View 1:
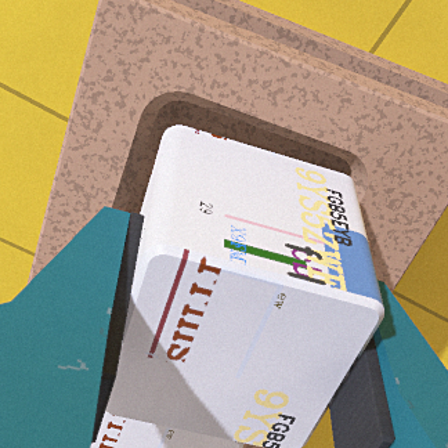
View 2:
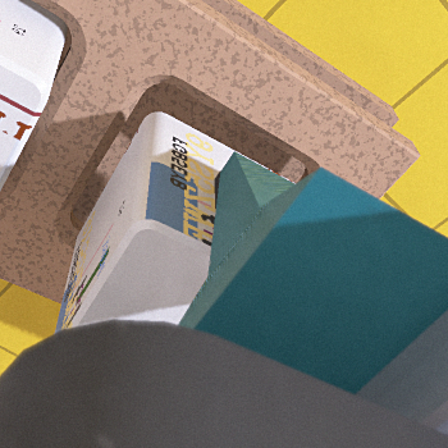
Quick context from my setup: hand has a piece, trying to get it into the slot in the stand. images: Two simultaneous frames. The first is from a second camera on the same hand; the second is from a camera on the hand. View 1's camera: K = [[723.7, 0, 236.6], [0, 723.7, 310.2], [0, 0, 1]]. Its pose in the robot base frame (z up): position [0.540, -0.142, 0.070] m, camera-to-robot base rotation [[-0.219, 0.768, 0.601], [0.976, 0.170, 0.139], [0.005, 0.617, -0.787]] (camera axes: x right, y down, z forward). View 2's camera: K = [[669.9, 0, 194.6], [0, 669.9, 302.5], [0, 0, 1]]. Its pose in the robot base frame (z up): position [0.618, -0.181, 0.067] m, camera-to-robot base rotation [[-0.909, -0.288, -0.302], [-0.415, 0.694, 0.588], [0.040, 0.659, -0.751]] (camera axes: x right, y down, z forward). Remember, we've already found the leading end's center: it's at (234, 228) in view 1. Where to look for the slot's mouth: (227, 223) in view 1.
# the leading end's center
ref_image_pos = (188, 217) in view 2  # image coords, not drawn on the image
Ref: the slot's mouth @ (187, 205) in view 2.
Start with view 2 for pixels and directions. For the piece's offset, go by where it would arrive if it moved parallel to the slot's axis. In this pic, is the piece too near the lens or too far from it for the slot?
Too far

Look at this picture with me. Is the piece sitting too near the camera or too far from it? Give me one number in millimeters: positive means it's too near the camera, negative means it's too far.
-1 mm

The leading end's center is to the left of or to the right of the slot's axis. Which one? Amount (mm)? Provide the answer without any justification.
0 mm

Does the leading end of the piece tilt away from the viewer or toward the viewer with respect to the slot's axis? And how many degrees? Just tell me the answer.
1° away

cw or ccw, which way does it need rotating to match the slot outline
cw

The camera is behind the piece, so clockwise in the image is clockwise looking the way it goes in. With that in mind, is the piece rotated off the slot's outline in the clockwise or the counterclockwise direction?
It's rotated off in the counterclockwise direction.

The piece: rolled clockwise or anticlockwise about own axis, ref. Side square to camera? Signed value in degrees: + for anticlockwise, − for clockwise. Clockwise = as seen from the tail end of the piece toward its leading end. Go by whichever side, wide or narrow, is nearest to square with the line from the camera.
-29
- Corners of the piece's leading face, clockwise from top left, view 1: (171, 124), (352, 179), (286, 313), (127, 273)
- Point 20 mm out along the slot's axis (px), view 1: (227, 308)
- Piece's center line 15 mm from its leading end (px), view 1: (234, 296)
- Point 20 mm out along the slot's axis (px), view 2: (192, 290)
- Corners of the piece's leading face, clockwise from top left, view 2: (153, 110), (305, 191), (216, 304), (78, 242)
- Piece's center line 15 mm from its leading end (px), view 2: (187, 280)
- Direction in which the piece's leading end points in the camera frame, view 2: [0.00, -0.65, 0.76]
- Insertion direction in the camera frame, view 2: [-0.04, -0.66, 0.75]
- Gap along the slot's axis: 2 mm
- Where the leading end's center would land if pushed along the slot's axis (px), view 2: (188, 210)
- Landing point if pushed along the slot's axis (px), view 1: (234, 221)
